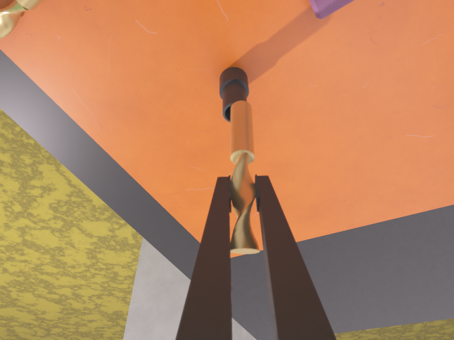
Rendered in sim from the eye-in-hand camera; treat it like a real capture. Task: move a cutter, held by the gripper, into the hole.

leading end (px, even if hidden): [241, 107]
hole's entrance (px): [235, 113]
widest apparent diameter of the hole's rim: 21 px
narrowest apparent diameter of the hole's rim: 17 px
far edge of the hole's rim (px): [235, 121]
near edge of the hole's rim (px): [234, 105]
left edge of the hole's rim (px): [224, 114]
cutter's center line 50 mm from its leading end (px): [242, 176]
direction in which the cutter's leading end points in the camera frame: [0.01, -0.78, 0.62]
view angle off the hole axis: 37°
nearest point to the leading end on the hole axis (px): [235, 117]
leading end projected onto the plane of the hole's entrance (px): [240, 103]

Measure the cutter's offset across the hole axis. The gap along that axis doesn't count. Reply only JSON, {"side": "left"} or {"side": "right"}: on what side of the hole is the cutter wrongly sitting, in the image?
{"side": "right"}

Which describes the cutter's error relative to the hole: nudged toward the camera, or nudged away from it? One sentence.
It's nudged toward the camera.

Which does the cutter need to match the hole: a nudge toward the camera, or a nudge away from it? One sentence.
It needs a nudge away from the camera.

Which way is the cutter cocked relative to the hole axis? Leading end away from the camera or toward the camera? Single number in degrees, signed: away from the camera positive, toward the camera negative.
-5
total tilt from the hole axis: 5°
